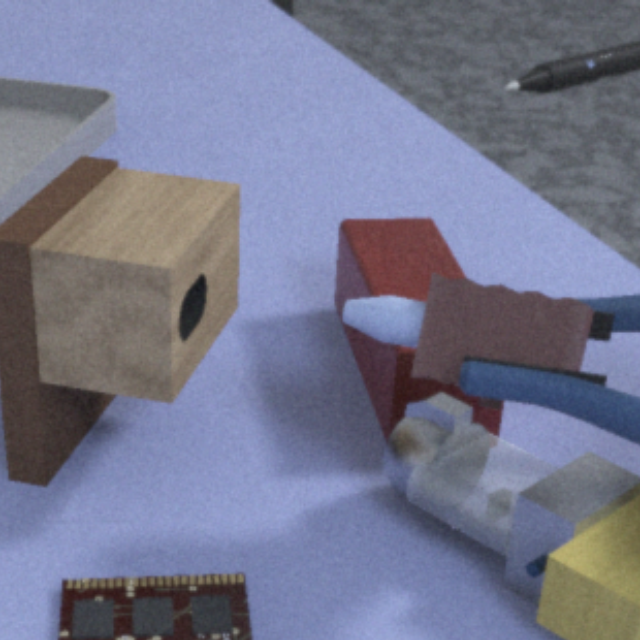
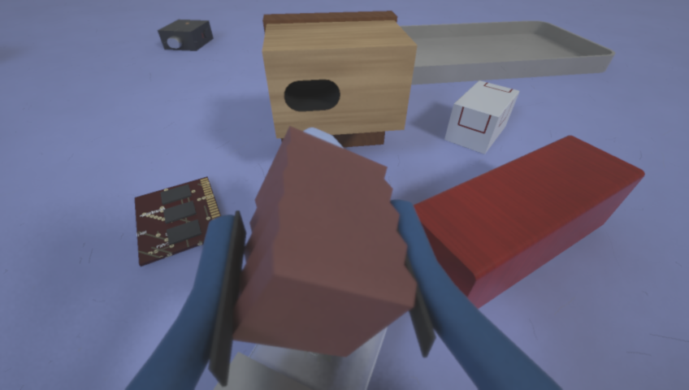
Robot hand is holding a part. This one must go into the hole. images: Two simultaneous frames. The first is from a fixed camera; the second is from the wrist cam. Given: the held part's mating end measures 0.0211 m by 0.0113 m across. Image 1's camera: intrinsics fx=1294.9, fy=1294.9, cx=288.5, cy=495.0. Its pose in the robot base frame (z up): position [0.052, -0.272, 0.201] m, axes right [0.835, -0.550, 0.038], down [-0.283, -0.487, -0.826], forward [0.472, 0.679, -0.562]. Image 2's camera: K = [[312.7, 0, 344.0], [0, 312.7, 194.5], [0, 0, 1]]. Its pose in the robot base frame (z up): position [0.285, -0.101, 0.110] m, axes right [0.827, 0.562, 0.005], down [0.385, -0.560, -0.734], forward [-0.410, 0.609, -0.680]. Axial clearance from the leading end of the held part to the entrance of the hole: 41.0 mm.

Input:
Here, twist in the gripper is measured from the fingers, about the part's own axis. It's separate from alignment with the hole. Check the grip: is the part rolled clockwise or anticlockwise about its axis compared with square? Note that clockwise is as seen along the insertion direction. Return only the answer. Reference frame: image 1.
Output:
Clockwise

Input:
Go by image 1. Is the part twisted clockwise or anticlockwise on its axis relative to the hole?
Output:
Clockwise

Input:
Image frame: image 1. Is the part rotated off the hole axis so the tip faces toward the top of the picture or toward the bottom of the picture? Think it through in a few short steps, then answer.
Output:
Tip at (348, 311)
50 mm back along its center line: (545, 349)
If it were straight, that would be at (548, 341)
The difference has a component of 8.2 px toward the bottom of the picture
At about 4.16 px/mm, that's 8.2 / 4.16 = 2.0 mm
Its tail end leans asin(2.0 / 50) = 2° that way, so its tip points toward the top of the picture
So: Up

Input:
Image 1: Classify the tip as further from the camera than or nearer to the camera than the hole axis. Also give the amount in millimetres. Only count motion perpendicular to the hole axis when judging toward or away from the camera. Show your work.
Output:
Image 1: tip at (348, 311), hole at (193, 307)
Image 2: tip at (319, 138), hole at (312, 96)
Let g be the gap along the axis, d the offset away from image 1's camera, and s the offset downward in image 1
s ≈ -4.7 mm
In image 1 it looks 38.6 mm out along the axis: 0.96 g + 0.28 d = 38.6
In image 2 it looks 0.4 mm across the axis (right is positive): 0.86 d - 0.5 s = 0.4
Solving: g = 40.9 mm, d = -2.3 mm
So: Nearer, 2.3 mm

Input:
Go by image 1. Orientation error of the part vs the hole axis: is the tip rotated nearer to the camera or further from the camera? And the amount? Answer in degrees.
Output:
Further, 4°

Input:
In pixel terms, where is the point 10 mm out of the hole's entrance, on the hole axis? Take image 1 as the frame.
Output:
(230, 312)

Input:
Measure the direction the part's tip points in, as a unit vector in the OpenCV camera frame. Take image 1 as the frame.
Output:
[-0.94, -0.22, 0.25]

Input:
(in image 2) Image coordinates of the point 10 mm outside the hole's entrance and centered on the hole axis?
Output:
(313, 107)

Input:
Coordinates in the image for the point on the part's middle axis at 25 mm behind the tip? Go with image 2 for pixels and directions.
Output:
(318, 193)

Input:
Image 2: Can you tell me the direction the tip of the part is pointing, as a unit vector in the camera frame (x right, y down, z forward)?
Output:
[-0.05, -0.68, 0.73]

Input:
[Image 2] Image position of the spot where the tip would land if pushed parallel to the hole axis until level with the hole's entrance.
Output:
(311, 83)

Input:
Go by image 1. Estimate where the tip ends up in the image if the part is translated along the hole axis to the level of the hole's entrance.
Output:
(193, 288)
